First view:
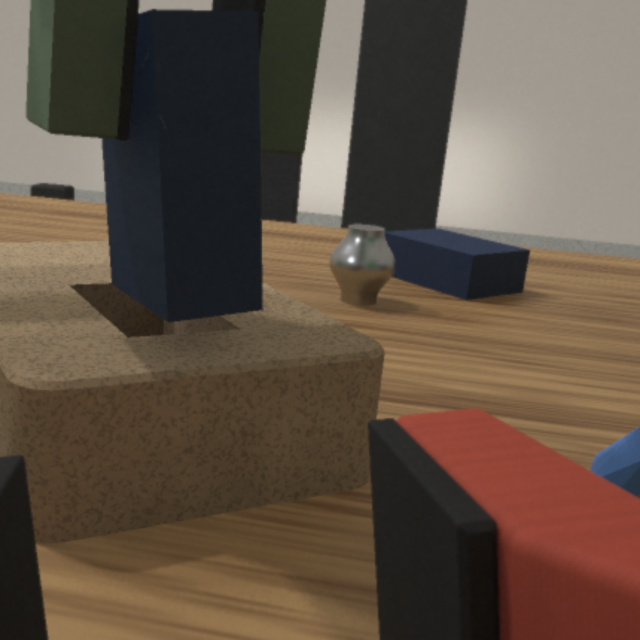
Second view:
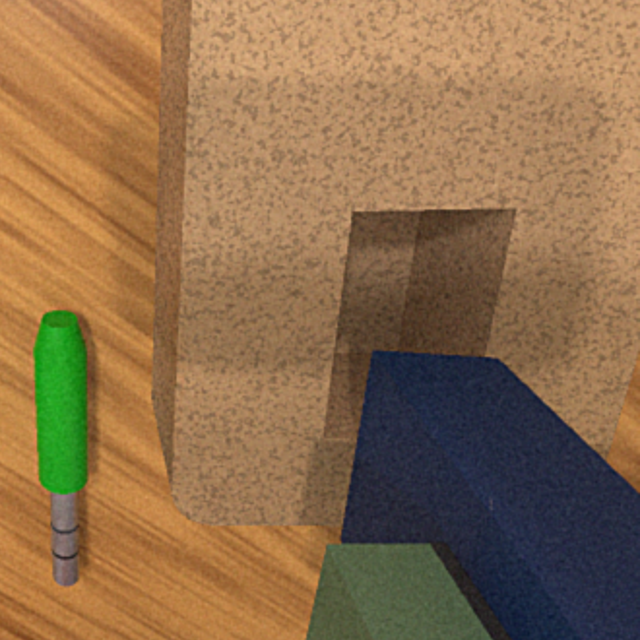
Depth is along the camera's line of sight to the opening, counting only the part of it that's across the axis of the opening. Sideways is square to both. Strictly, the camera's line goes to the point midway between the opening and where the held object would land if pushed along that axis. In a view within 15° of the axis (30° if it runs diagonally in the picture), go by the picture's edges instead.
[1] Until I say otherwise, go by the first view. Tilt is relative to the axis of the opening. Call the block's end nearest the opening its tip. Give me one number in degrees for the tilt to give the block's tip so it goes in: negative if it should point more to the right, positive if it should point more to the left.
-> +5°
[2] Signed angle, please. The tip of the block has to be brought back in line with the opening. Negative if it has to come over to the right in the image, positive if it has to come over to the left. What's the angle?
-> 5°
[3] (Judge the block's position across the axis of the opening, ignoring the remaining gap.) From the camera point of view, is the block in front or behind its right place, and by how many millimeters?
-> In front, 17.2 mm
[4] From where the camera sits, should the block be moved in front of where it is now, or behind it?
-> behind
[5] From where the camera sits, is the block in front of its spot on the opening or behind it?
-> in front
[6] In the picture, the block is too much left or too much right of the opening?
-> Too much right
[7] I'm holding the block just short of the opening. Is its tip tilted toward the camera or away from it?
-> Toward the camera.
